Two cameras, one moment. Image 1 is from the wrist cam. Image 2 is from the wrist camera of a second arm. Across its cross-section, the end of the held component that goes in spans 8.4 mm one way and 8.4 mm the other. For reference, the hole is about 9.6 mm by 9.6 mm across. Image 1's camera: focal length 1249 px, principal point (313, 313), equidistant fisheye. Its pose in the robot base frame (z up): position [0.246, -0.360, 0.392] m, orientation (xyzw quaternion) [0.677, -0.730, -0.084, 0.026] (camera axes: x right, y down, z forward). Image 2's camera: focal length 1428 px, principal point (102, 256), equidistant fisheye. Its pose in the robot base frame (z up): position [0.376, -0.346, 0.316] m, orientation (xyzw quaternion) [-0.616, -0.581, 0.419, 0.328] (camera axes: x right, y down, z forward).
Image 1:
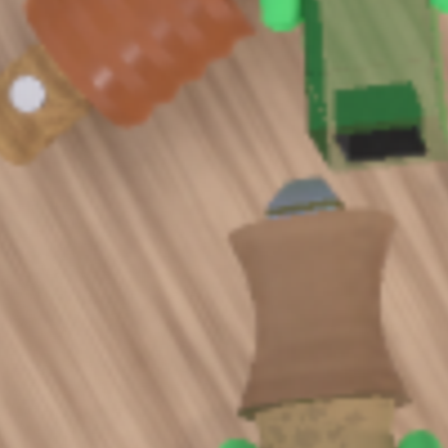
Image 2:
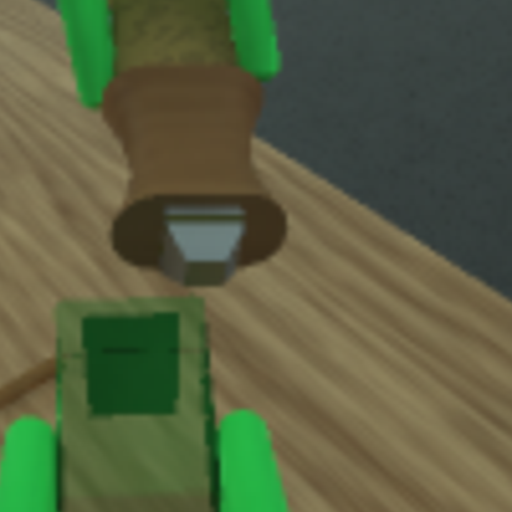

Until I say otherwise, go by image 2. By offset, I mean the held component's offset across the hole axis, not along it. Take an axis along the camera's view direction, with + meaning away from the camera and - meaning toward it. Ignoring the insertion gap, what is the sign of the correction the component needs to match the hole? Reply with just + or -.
+
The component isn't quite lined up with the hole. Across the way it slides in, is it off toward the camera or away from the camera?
toward
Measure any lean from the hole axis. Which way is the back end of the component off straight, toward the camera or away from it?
Toward the camera, by 2°.
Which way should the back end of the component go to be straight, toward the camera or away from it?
Away from the camera, by 2°.
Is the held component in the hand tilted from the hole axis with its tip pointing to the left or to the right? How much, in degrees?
Right, 1°
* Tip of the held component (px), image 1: (308, 184)
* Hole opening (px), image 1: (382, 145)
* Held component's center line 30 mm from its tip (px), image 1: (326, 436)
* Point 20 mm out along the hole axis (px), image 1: (392, 305)
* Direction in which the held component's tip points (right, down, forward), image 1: [-0.06, -0.96, 0.26]
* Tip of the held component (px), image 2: (205, 274)
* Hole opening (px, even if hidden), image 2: (130, 344)
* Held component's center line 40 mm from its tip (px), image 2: (173, 31)
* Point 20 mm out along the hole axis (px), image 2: (123, 210)
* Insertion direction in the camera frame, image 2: [0.03, 0.74, -0.67]
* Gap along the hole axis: 5.6 mm
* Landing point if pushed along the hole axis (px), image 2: (209, 314)
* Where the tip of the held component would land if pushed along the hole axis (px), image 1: (306, 140)
